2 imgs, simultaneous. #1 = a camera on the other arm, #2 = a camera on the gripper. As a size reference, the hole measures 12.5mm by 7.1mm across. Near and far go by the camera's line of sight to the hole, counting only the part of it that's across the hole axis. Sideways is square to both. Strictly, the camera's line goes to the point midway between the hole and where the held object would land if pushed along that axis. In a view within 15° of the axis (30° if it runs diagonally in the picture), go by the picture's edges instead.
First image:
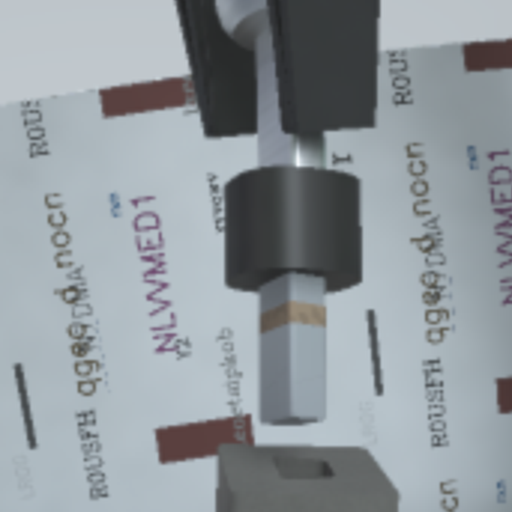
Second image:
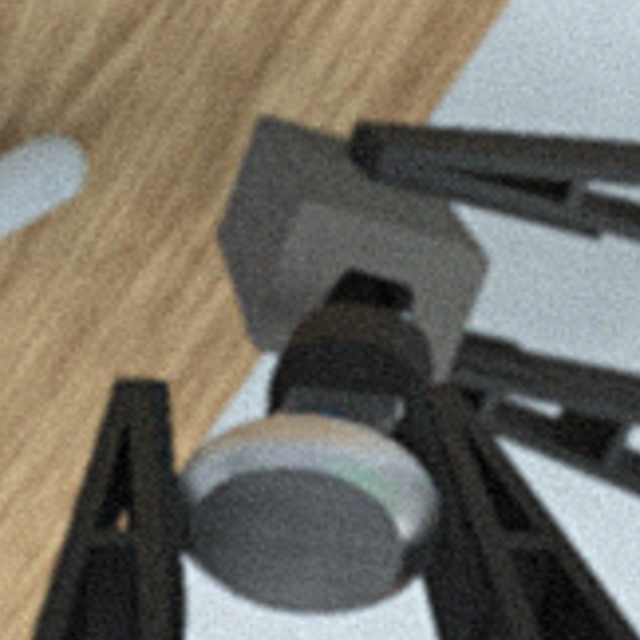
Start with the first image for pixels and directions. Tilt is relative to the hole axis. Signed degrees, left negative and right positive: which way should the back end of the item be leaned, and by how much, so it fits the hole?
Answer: +3°

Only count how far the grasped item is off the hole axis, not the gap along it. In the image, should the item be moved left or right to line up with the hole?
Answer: Right

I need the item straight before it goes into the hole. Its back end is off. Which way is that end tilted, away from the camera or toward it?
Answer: Away from the camera.
